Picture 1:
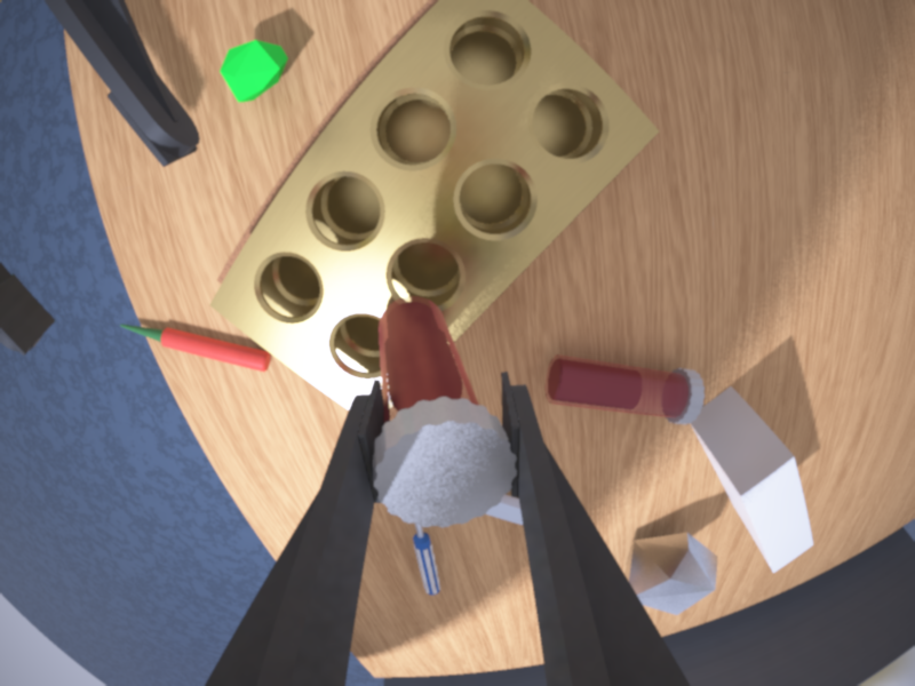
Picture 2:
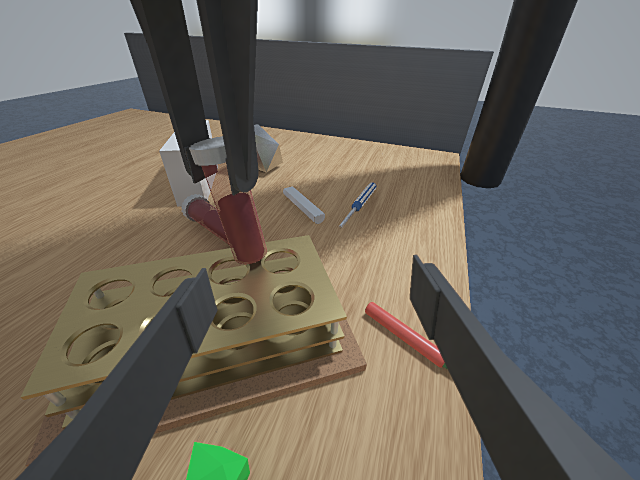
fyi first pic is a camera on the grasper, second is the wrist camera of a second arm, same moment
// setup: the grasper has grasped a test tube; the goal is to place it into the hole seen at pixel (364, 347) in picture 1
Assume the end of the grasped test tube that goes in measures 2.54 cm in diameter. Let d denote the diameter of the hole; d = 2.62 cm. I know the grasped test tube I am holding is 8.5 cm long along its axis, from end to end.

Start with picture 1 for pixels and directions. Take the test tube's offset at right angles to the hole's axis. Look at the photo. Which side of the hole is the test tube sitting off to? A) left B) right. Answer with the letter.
B

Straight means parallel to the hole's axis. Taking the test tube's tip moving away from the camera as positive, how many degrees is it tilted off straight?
3°

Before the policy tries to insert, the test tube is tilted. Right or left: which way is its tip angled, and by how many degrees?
Left, 9 degrees

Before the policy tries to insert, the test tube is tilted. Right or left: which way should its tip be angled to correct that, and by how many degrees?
Right, 9 degrees

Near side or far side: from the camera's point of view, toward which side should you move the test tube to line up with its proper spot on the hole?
Far side
